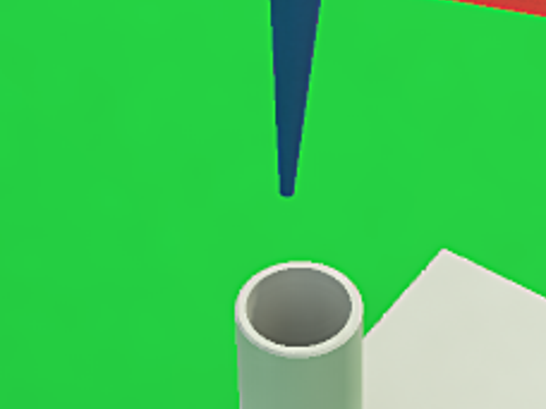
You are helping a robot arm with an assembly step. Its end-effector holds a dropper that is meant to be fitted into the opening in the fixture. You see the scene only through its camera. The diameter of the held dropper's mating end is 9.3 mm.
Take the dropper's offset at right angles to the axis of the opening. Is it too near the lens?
No

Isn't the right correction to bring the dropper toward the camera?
Yes

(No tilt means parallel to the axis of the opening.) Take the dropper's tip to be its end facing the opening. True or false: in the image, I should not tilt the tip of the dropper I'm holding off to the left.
True

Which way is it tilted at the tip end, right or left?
left

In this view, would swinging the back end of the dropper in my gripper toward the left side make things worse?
No

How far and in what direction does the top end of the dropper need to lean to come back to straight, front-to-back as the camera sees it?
12° toward the camera

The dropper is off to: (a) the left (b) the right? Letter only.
a

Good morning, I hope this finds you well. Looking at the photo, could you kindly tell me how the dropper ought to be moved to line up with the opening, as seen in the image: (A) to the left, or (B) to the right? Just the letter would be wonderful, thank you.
B

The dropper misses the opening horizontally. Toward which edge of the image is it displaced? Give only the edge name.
left
